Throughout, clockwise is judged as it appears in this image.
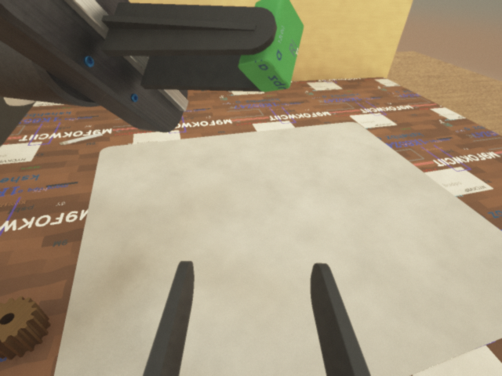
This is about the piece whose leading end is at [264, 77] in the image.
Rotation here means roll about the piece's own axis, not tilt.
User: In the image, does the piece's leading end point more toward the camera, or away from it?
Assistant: toward

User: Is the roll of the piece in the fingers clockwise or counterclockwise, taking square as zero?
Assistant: counterclockwise
